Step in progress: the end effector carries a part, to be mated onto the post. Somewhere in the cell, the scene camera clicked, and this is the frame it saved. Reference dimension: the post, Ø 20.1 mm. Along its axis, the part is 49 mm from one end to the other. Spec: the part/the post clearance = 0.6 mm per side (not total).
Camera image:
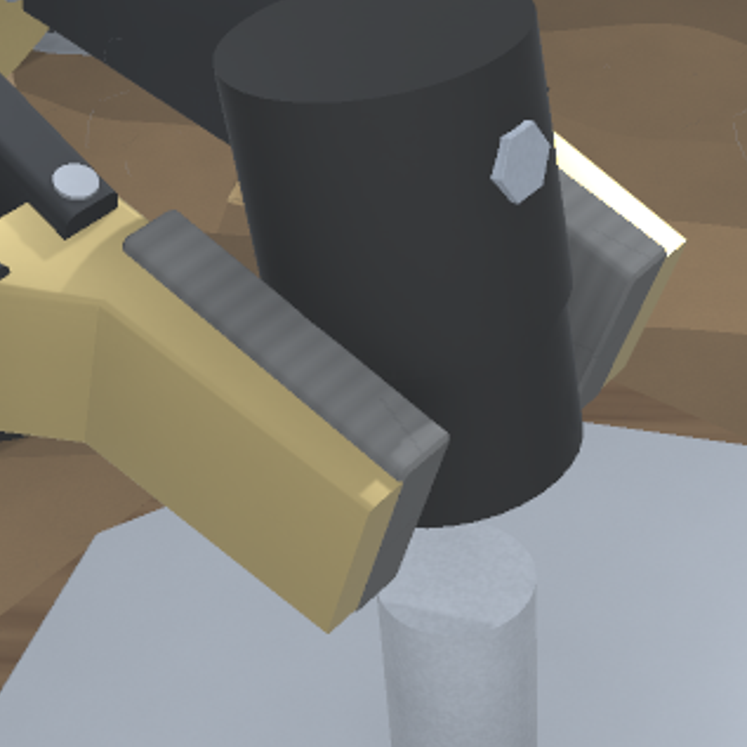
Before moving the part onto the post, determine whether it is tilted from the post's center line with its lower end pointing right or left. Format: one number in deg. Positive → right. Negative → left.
+6
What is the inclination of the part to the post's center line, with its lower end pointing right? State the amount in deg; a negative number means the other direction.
+6
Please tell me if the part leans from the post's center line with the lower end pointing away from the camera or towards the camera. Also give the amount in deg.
6° towards
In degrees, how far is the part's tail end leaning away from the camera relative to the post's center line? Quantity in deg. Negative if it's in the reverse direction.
+6
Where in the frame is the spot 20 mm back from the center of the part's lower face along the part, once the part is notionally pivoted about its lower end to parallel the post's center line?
(440, 300)
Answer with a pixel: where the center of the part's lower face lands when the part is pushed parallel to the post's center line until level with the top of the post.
(456, 608)
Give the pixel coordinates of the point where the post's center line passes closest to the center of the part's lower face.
(447, 413)
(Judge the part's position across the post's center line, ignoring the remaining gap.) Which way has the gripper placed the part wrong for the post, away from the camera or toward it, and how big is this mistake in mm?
Toward the camera, 5 mm.
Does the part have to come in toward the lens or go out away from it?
out
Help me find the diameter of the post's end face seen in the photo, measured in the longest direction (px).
160
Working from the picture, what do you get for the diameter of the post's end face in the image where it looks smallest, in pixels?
114
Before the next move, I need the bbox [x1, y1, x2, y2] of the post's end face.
[375, 521, 536, 636]
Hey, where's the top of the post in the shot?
(455, 576)
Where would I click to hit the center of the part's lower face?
(448, 444)
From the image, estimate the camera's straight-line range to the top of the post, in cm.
21.5 cm
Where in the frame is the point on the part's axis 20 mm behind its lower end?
(420, 292)
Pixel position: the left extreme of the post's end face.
(375, 581)
